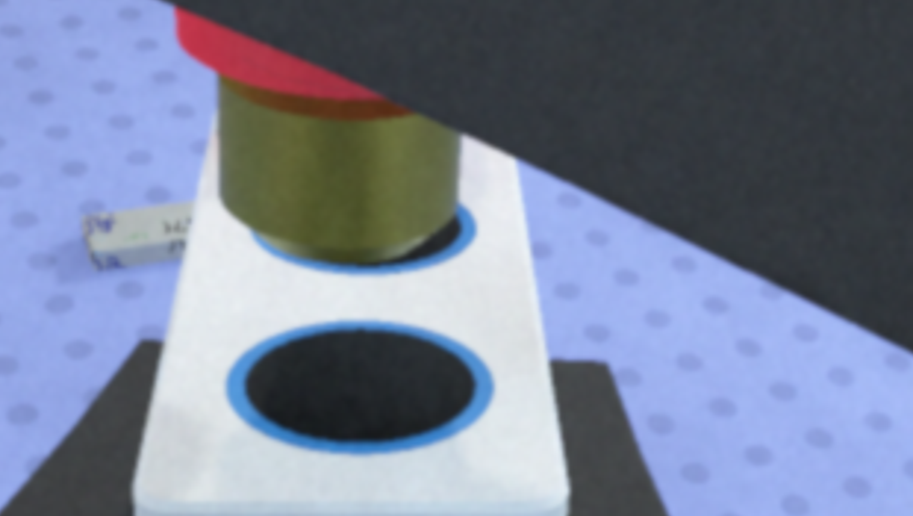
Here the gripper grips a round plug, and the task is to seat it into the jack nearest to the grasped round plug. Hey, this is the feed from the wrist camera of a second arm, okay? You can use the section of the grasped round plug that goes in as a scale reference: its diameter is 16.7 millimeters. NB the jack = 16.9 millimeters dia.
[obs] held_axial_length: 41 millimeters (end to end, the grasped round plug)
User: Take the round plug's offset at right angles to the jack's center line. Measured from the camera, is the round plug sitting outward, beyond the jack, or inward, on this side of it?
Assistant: Outward
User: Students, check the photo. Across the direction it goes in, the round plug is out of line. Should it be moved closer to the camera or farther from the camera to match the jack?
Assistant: Closer
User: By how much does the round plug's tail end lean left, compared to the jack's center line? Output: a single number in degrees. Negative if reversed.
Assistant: -2
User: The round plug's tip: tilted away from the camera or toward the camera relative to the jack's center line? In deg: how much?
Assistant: 1° away
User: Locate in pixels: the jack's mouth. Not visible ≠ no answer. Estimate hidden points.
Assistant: (361, 383)
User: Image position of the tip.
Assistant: (339, 226)
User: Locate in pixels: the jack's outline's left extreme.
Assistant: (243, 383)
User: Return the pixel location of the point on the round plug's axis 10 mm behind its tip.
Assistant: (341, 92)
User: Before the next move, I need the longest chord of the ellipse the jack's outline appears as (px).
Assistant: 232
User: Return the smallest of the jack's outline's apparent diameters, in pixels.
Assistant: 116
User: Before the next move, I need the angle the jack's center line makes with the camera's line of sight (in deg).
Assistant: 60
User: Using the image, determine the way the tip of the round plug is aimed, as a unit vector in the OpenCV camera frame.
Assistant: [-0.10, 0.83, 0.55]
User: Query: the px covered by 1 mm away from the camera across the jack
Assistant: 6.9
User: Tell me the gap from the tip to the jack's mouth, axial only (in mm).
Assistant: 11.4
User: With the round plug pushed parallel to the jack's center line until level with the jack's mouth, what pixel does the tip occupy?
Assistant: (340, 366)
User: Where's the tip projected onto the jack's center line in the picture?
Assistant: (360, 241)
